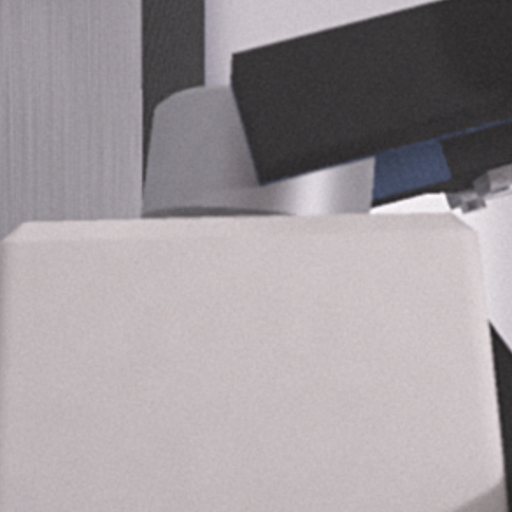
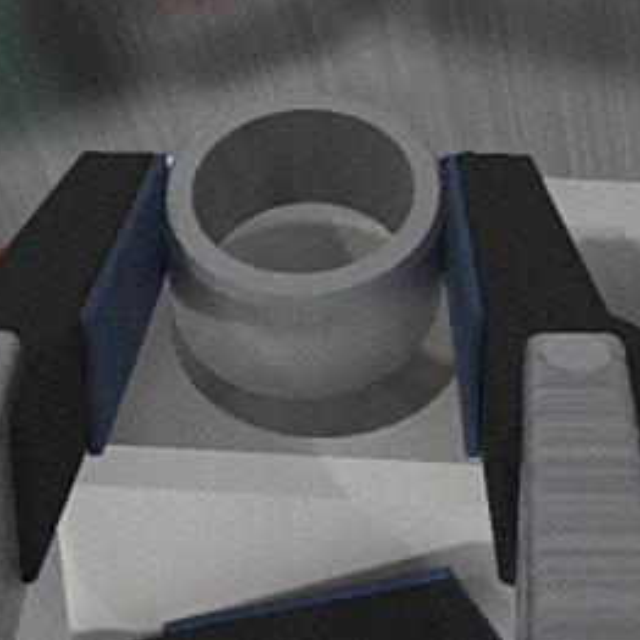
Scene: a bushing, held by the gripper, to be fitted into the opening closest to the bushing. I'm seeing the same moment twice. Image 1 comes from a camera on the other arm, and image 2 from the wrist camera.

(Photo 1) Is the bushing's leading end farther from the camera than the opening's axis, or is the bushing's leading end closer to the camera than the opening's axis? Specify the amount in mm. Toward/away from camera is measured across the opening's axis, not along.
closer, 1.8 mm

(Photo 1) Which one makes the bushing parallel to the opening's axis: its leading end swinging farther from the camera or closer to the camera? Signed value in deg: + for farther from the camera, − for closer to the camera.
-2

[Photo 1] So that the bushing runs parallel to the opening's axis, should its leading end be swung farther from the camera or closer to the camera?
closer

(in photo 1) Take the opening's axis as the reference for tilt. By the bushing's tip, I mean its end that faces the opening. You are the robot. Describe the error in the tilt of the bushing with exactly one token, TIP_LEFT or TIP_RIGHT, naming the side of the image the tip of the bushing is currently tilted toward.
TIP_LEFT

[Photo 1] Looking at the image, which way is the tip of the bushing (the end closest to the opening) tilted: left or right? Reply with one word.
left
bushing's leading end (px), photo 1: (254, 232)
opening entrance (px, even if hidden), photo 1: (272, 256)
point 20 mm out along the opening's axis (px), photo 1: (266, 109)
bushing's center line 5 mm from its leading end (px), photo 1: (258, 194)
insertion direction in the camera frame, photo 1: [0.05, 0.97, -0.25]
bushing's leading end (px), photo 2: (307, 280)
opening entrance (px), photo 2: (321, 315)
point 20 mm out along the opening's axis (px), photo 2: (327, 164)
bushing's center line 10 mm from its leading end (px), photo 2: (305, 216)
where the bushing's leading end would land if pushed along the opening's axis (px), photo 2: (307, 299)
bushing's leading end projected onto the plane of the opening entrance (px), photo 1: (255, 254)

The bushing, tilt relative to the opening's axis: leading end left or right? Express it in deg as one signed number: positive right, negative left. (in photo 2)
+3

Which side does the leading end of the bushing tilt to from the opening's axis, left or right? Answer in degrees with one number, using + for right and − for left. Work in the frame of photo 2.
+3
